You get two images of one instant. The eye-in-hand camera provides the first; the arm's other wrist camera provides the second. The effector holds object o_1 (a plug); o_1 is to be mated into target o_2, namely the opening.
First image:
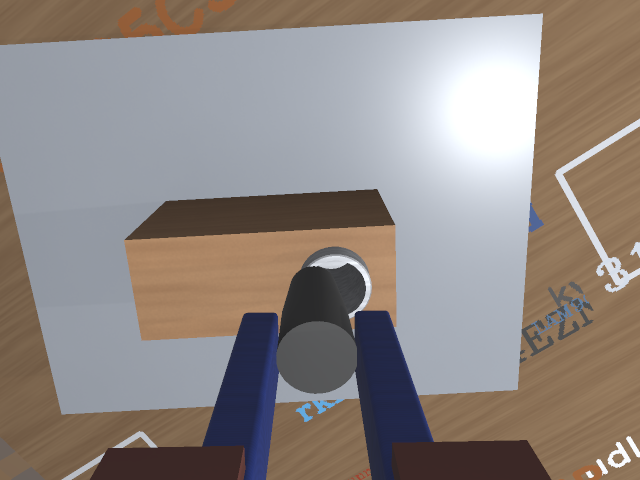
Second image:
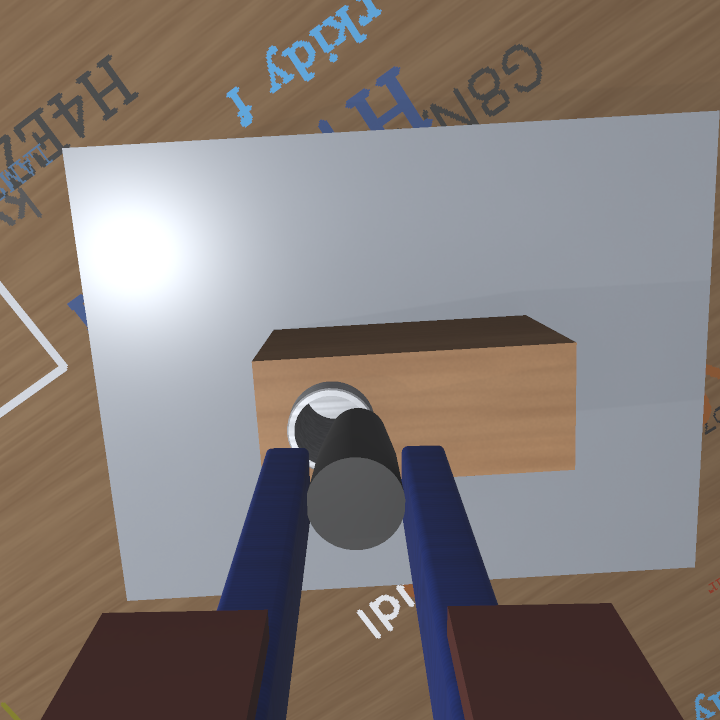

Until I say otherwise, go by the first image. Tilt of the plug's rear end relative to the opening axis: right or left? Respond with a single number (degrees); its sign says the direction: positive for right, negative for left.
+1

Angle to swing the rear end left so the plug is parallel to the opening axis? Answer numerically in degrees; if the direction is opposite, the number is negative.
+1

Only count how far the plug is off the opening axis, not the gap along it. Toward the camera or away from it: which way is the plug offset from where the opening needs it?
Toward

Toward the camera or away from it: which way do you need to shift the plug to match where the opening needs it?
Away
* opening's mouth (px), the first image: [335, 289]
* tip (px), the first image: [313, 287]
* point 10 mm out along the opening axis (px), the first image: [336, 303]
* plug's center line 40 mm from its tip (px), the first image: [317, 358]
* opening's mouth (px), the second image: [331, 431]
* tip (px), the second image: [358, 434]
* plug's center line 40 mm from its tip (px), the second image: [355, 504]
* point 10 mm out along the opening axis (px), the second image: [330, 445]
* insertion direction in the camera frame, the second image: [-0.02, -0.21, 0.98]
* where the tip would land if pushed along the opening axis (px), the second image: [358, 434]
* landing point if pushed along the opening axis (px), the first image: [313, 287]

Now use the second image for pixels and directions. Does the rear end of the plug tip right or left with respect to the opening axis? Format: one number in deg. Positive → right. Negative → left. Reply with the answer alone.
-1

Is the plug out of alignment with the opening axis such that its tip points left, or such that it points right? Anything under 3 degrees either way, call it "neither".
neither
